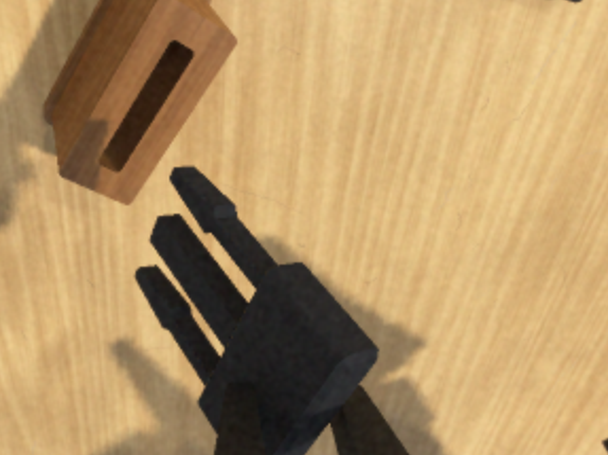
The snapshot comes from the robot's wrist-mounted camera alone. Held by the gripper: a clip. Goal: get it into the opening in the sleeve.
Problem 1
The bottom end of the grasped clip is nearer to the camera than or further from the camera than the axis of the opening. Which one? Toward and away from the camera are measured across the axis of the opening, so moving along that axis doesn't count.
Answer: Further

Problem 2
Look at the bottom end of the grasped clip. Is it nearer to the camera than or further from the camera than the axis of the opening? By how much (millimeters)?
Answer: Further, 10.8 mm

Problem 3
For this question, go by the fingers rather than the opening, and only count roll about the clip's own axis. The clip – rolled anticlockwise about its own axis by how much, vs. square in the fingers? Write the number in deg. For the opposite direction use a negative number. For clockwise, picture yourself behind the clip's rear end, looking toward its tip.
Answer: -19

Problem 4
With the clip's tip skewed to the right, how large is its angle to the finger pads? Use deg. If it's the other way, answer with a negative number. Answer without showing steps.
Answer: -28

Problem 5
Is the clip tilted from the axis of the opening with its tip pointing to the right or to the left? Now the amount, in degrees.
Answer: Left, 14°

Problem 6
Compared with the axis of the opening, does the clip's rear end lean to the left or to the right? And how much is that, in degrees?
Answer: Right, 14°

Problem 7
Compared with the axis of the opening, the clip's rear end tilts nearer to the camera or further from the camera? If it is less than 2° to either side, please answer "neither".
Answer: Further

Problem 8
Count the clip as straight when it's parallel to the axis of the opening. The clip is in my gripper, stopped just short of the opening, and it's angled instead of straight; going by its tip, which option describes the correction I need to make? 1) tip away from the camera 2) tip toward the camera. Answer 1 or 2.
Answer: 1

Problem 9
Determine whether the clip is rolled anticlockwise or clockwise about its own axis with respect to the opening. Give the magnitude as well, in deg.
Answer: Anticlockwise, 18°

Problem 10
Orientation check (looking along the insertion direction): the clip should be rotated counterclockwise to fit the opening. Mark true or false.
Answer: False

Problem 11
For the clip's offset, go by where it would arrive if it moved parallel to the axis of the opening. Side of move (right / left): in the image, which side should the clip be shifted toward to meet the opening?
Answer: Right

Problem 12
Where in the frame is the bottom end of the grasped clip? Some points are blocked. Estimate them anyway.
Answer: (163, 225)

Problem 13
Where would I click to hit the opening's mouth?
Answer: (144, 110)

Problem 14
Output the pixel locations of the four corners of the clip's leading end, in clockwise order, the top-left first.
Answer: (173, 167), (196, 165), (154, 275), (133, 278)

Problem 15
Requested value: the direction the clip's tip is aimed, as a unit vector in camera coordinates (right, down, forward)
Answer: [-0.46, -0.68, 0.57]

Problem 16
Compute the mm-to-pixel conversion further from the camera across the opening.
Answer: 4.4

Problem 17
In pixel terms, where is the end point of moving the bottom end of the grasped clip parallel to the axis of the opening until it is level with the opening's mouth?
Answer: (141, 159)

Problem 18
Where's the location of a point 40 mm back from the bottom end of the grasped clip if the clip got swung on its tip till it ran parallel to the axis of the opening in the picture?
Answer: (213, 380)
